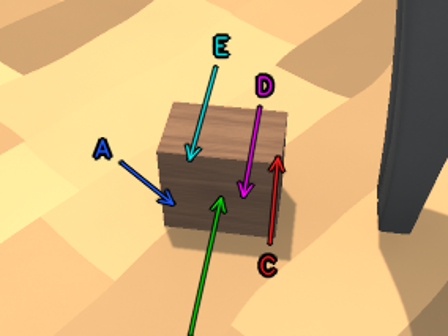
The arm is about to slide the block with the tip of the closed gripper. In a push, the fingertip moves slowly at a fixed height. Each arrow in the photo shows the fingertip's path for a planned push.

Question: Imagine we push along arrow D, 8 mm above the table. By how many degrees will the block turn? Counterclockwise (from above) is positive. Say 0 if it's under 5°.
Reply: -48
